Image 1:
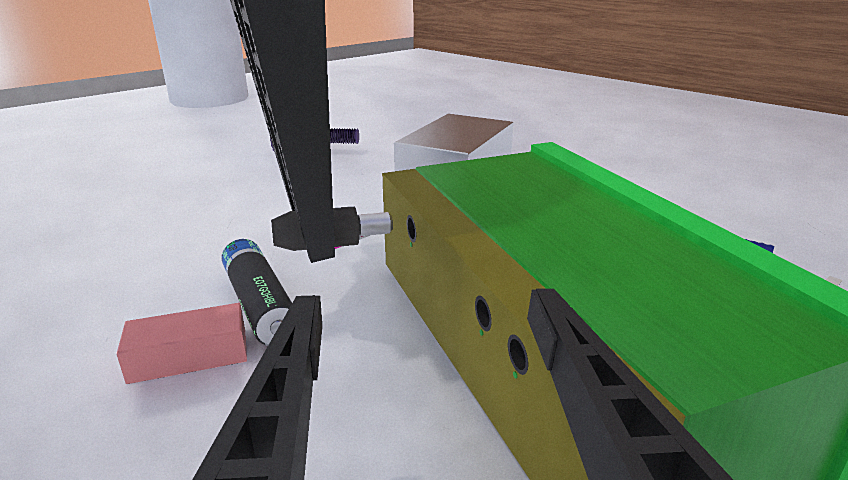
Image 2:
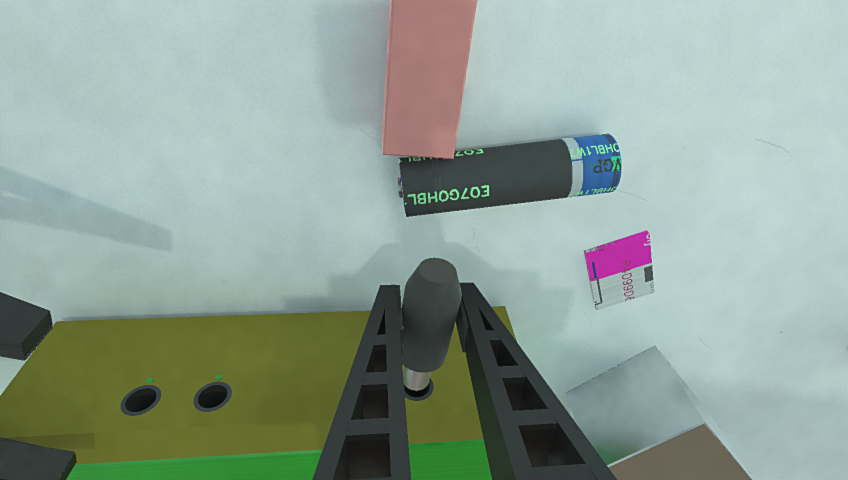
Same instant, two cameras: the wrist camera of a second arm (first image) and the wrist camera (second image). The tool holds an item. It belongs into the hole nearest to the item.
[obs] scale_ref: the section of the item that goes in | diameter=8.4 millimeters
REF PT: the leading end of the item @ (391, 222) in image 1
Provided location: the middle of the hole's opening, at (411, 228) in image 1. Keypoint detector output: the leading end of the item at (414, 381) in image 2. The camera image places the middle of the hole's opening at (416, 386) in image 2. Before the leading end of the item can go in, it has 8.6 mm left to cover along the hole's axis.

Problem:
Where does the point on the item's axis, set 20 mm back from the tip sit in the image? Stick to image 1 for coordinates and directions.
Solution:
(340, 226)
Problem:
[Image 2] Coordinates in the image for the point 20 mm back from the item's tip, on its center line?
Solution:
(423, 337)
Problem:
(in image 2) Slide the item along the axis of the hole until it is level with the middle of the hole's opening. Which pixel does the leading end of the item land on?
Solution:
(414, 398)
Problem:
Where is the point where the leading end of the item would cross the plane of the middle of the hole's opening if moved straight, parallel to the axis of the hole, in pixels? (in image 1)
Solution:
(412, 219)
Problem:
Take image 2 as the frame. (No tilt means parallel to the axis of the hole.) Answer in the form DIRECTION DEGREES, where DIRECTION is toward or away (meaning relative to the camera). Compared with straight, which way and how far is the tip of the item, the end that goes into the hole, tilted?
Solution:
away 2
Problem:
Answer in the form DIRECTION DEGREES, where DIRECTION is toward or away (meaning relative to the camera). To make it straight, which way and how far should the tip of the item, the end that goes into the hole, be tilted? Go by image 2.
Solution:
toward 2
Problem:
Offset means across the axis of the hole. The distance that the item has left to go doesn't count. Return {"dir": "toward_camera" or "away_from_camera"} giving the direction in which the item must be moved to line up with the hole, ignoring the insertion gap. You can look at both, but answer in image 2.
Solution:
{"dir": "away_from_camera"}
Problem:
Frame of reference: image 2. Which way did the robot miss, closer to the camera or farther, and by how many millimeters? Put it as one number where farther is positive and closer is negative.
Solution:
-5 mm
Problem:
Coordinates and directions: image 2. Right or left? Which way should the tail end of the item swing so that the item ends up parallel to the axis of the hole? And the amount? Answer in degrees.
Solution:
left, 6°
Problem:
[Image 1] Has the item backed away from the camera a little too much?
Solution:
No
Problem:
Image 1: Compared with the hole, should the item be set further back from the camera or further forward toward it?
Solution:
Further back
